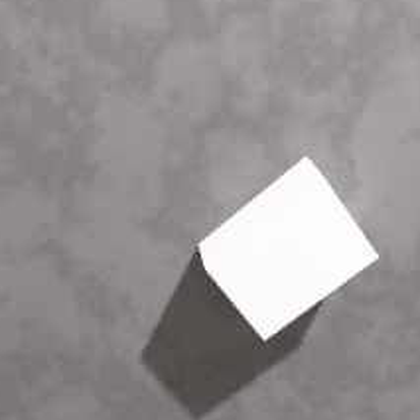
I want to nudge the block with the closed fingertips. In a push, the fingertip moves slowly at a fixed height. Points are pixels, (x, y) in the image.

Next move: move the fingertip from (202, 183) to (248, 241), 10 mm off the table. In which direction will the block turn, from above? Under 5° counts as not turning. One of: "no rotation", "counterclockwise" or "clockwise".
counterclockwise
